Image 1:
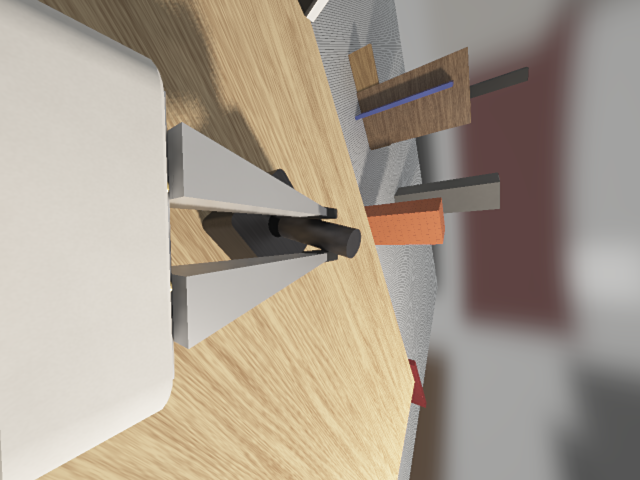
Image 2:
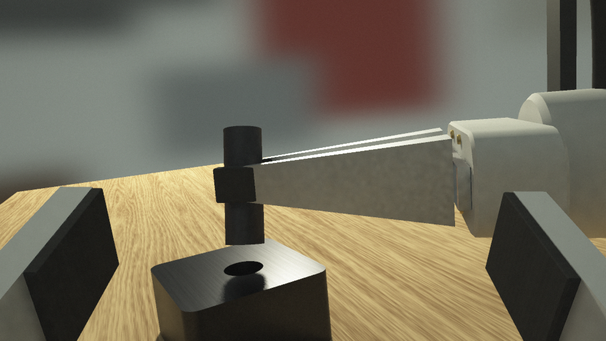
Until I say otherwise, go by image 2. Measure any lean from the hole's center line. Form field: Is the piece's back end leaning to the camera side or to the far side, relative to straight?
The back end leans 15° to the far side.

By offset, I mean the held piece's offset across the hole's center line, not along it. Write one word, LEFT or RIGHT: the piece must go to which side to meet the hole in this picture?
LEFT

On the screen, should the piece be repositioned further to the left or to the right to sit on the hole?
It should be repositioned further to the left.

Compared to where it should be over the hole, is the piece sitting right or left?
right

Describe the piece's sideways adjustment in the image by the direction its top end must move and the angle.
Left, 5°

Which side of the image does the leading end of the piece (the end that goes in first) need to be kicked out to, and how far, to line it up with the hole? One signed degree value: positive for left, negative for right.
-5°
